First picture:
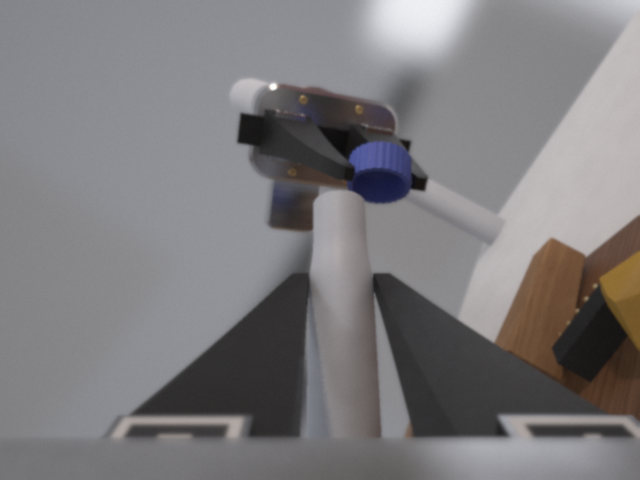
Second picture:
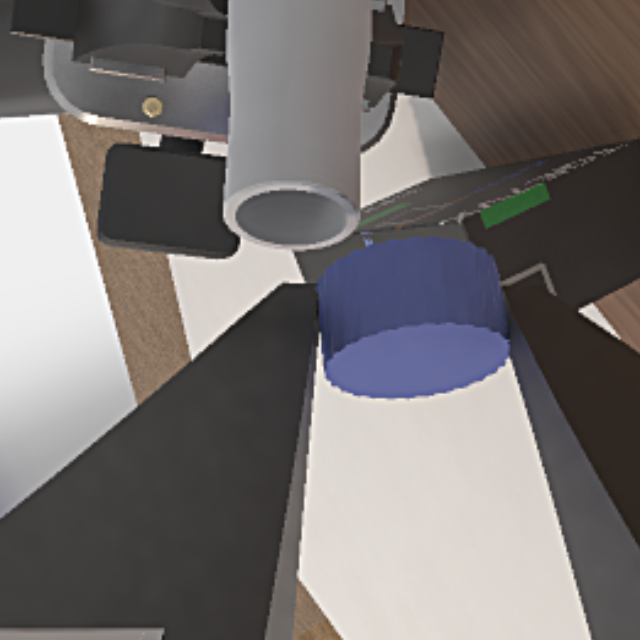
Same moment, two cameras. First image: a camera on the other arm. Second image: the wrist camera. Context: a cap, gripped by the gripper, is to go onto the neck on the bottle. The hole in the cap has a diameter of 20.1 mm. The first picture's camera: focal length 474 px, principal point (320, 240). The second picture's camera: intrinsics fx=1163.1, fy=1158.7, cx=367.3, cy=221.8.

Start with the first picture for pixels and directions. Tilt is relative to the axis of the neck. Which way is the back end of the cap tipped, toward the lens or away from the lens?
Away from the lens
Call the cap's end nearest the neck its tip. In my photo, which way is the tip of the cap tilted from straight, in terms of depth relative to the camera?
Toward the camera
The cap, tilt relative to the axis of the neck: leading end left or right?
left
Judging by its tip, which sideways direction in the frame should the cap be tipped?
Right
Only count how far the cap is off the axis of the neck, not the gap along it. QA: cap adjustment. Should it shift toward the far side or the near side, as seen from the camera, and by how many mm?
Near side, 4.6 mm
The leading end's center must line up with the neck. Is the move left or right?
left
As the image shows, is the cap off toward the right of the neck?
Yes
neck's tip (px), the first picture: (339, 203)
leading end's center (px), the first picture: (378, 186)
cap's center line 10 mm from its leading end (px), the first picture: (379, 165)
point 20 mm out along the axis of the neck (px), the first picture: (338, 158)
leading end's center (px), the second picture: (406, 281)
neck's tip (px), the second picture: (291, 218)
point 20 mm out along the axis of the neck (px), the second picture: (286, 354)
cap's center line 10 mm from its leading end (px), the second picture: (416, 350)
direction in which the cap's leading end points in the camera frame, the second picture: [-0.11, -0.86, 0.49]
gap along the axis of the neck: 9.1 mm
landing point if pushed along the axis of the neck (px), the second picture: (405, 221)
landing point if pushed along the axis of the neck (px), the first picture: (380, 207)
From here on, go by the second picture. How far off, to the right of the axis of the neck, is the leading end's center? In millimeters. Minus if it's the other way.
15.5
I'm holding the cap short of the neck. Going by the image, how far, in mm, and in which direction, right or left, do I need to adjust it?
15.5 mm, left
